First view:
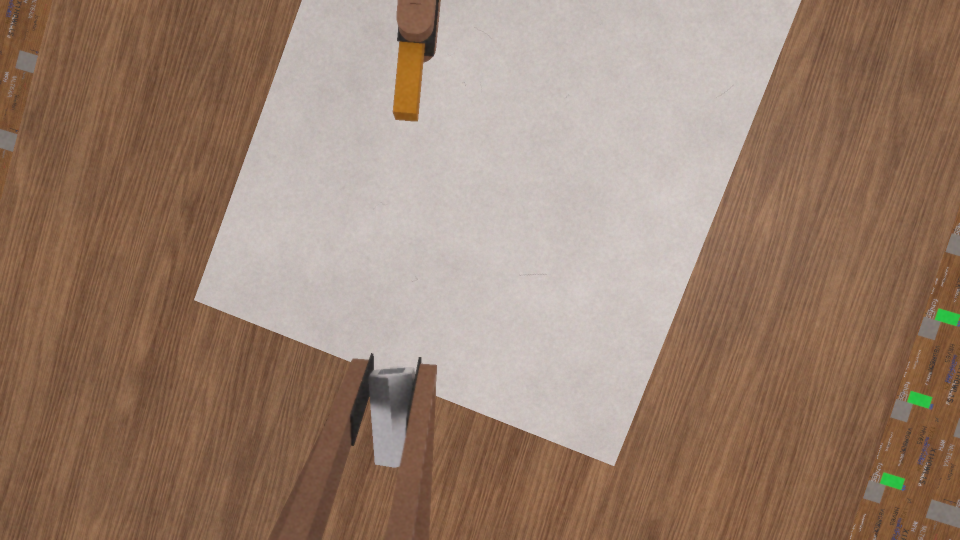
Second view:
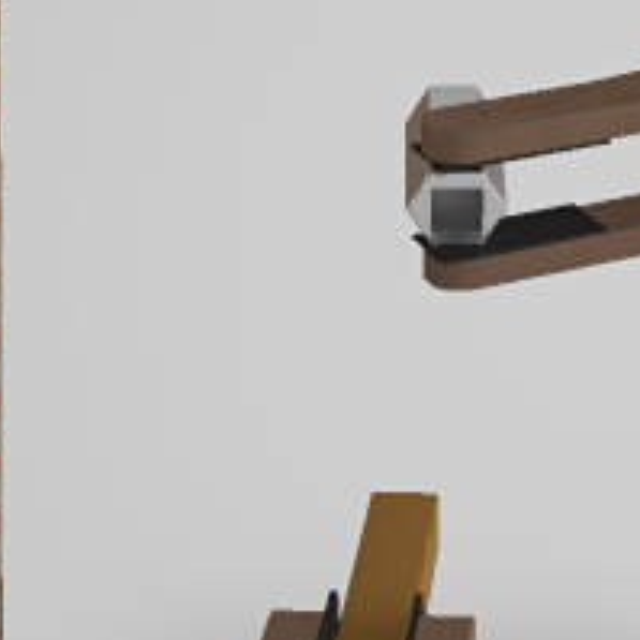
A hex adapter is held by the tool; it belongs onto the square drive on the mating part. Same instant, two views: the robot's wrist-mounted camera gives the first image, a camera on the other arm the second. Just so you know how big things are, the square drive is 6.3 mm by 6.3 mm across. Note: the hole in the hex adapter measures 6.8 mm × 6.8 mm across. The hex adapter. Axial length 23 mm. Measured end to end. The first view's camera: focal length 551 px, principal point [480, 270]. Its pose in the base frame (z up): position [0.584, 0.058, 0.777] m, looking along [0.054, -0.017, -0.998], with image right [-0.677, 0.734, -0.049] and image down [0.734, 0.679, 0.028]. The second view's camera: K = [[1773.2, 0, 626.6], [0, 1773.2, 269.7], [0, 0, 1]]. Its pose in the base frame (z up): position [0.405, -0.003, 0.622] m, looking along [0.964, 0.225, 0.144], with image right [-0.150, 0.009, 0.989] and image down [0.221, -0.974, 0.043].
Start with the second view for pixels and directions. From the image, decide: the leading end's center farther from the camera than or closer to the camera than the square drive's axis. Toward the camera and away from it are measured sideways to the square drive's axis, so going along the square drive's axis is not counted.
closer

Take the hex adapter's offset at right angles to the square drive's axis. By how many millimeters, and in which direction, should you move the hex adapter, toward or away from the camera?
2.0 mm away from the camera

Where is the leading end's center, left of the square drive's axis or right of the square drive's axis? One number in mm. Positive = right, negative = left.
-1.9

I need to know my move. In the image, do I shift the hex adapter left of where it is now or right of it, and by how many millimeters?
Right of it, 1.9 mm

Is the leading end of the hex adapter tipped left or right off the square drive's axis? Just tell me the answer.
right

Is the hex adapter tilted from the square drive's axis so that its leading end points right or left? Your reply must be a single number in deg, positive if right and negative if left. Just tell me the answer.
8

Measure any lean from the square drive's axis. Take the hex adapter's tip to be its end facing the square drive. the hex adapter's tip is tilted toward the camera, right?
no

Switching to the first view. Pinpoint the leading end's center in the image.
[391, 371]

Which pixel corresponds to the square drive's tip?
[405, 116]

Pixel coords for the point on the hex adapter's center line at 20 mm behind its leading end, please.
[397, 445]

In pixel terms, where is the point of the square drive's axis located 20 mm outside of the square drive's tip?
[398, 188]

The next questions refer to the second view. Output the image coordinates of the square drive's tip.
[405, 520]

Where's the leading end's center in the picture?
[457, 210]

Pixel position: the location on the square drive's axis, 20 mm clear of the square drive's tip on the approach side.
[428, 415]

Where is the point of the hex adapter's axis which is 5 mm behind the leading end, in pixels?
[456, 190]

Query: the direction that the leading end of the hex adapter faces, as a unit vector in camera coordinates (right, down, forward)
[0.10, 0.56, -0.82]

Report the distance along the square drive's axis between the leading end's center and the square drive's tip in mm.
68.8 mm

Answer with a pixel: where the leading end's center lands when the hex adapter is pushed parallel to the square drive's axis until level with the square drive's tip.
[389, 499]

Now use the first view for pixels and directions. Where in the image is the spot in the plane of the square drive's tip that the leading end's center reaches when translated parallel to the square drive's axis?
[414, 119]
